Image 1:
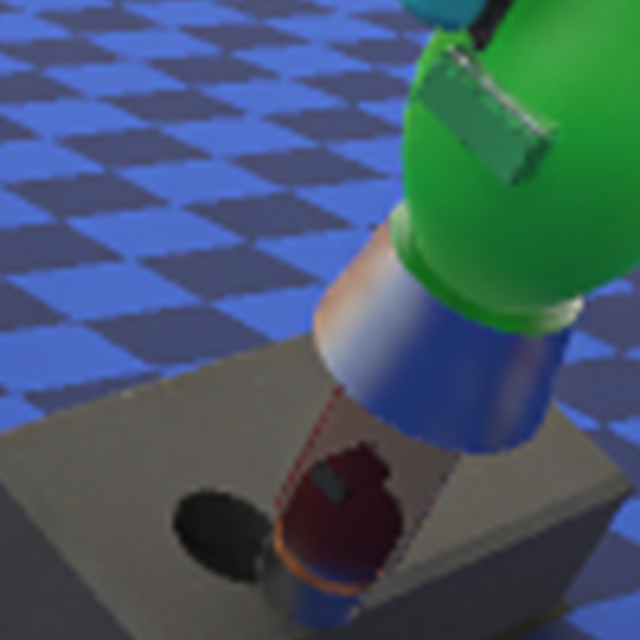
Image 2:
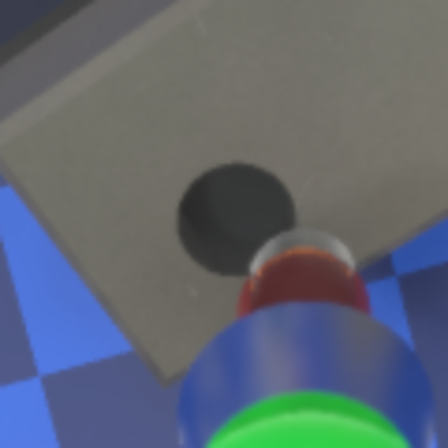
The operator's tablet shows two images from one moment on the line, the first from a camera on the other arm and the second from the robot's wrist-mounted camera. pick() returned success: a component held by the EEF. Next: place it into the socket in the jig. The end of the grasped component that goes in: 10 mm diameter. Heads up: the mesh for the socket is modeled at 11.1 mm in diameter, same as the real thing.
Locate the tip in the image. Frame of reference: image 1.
(306, 587)

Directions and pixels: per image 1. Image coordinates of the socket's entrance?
(229, 536)

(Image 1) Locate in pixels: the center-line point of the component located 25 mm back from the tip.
(419, 381)

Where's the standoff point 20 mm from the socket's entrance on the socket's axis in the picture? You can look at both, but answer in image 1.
(322, 374)

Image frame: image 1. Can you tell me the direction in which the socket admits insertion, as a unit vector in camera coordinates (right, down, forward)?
[-0.43, 0.80, 0.42]

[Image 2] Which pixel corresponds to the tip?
(303, 277)

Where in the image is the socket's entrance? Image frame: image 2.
(236, 221)

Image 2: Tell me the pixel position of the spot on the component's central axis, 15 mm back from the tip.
(304, 351)

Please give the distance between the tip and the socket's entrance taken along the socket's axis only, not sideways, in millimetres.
0.6

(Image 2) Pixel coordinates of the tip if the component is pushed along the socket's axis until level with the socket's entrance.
(303, 274)

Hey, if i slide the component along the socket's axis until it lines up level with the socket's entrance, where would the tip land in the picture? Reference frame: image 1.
(303, 592)

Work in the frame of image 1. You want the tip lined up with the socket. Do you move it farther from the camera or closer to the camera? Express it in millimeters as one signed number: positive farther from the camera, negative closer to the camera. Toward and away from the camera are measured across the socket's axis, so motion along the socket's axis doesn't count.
+1.3

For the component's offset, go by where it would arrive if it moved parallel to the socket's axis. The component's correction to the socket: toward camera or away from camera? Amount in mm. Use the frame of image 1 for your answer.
Away from camera, 1.3 mm.

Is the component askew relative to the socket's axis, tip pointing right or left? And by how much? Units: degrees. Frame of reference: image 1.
2° right

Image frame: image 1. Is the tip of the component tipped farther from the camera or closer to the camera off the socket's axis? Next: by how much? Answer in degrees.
1° farther

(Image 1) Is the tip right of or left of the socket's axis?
Right

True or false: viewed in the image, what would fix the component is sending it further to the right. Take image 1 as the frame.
False

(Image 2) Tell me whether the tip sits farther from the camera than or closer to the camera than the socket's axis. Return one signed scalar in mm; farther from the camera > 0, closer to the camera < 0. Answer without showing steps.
+5.8

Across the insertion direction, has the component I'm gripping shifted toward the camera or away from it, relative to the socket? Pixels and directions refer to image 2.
It has shifted away from the camera.
